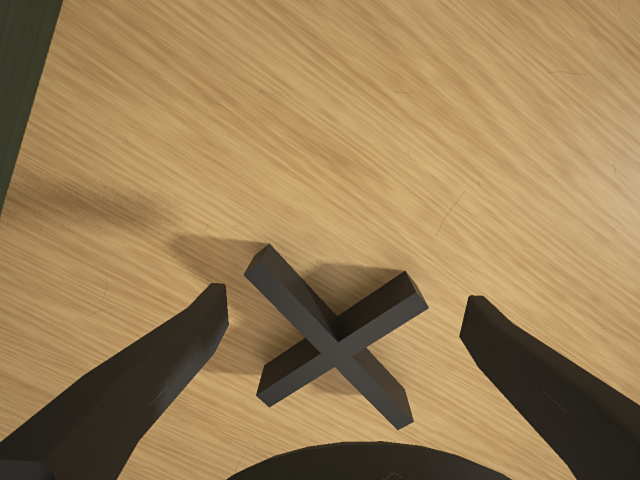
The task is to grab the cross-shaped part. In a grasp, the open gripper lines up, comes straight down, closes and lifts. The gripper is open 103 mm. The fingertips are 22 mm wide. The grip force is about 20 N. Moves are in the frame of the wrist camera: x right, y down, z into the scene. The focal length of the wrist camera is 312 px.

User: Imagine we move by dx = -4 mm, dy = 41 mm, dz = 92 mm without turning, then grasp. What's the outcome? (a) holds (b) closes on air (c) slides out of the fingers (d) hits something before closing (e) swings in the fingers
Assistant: a

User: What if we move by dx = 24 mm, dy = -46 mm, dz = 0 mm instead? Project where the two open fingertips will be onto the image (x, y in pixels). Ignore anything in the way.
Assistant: (281, 201) and (518, 211)

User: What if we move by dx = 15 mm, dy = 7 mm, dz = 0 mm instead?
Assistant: (260, 321) and (497, 332)

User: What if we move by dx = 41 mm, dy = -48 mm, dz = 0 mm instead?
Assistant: (321, 196) and (558, 207)
